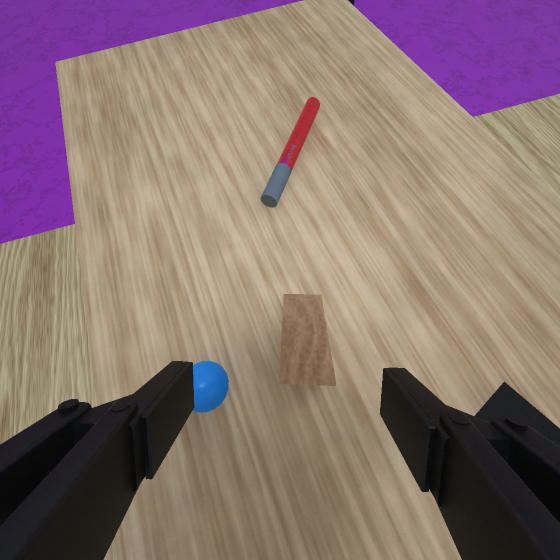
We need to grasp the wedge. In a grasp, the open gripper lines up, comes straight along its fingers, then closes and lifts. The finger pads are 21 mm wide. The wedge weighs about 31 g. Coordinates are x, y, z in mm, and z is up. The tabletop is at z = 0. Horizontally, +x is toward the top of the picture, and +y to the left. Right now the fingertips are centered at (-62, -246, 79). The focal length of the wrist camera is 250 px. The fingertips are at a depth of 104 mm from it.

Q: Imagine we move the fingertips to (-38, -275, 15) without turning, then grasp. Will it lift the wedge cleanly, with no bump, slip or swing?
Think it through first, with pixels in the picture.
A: Open fingertips: (271, 345) and (385, 348)
Their height above the table: 15 mm
Way in: clear.
The fingers overlap it by 41 mm from their tips.
Width at the pads: 29 mm
Once gripped, the pads press on it head-on.
Weight: about 31 g
Center of mass: (303, 347)
The pads can hold that.
Answer: Yes.

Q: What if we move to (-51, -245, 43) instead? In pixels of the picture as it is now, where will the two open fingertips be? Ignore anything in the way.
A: (215, 362) and (353, 367)

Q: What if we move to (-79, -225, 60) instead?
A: (157, 422) and (325, 429)

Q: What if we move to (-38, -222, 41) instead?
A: (181, 340) and (311, 343)
